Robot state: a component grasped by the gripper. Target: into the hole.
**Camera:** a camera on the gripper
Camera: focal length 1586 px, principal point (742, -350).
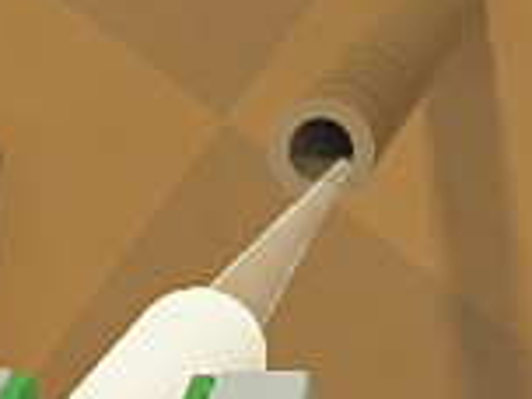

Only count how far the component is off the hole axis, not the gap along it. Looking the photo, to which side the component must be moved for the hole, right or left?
Left

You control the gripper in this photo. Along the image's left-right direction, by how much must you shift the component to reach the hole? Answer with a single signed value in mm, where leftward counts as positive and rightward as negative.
+3.5 mm

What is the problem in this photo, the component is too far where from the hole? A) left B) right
B
